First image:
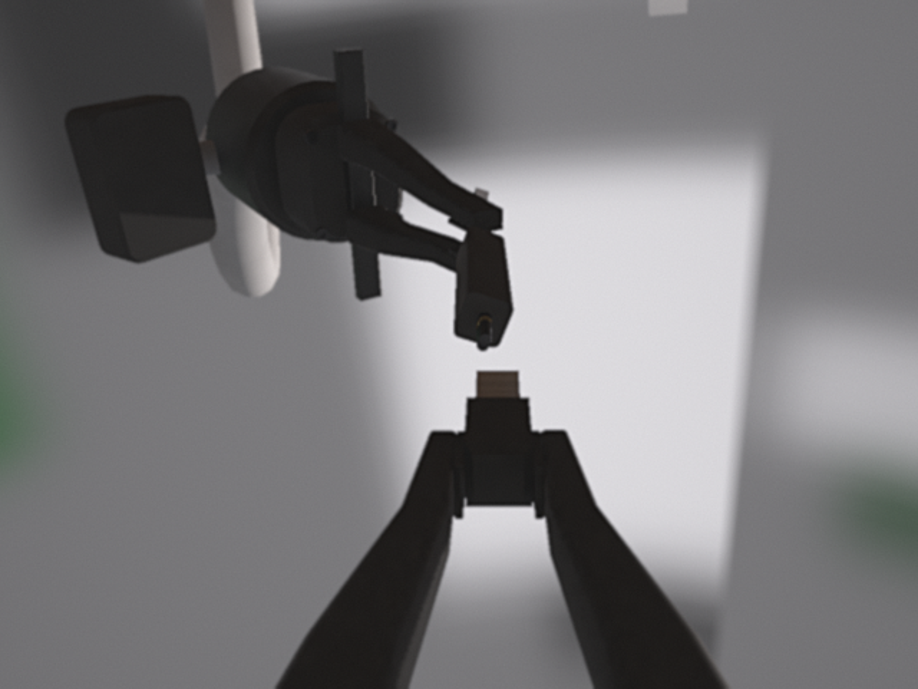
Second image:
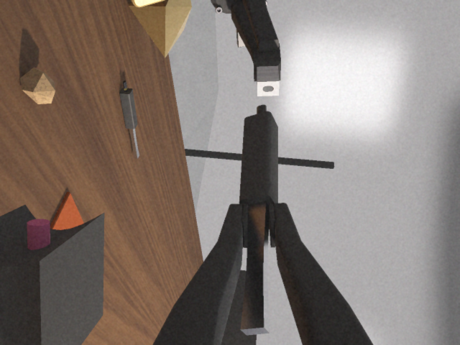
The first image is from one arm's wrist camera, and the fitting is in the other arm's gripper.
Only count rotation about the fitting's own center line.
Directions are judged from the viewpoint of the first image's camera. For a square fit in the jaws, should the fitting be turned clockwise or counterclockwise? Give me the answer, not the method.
counterclockwise
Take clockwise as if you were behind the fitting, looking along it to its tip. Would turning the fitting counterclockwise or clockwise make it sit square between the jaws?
clockwise
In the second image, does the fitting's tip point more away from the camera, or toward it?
away
